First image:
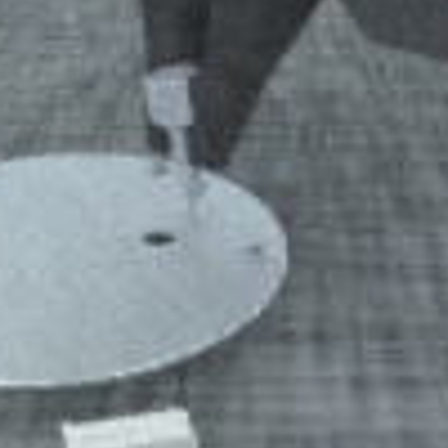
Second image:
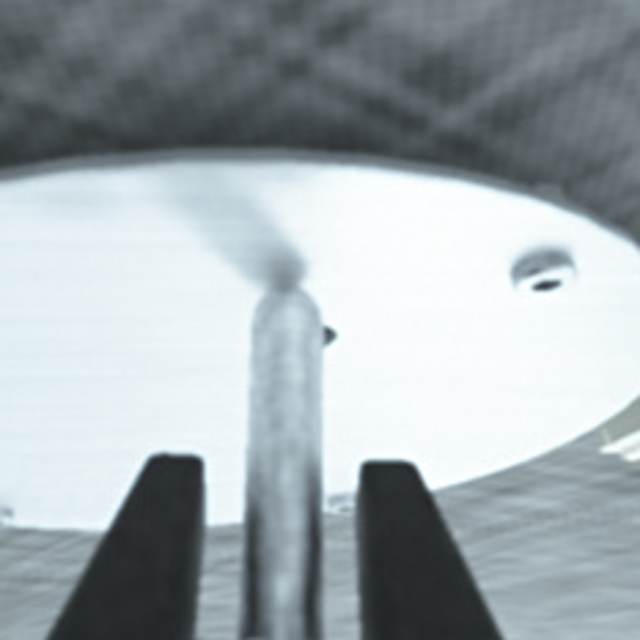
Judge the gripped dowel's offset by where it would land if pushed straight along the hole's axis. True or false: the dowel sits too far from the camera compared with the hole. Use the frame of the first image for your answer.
True
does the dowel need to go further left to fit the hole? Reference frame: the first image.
yes
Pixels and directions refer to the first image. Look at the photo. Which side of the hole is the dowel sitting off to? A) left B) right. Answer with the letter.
B
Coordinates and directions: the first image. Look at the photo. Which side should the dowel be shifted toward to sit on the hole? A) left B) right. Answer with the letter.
A
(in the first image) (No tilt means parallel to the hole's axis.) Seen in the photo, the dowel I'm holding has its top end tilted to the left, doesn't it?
Yes
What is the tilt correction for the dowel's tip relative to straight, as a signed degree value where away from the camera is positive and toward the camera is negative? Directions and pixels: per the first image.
+2°
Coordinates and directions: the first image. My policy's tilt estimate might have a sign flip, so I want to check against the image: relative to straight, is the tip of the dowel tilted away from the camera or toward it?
The tip is tilted toward the camera.
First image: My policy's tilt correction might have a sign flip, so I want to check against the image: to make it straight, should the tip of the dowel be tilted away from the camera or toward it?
The tip should be tilted away from the camera.
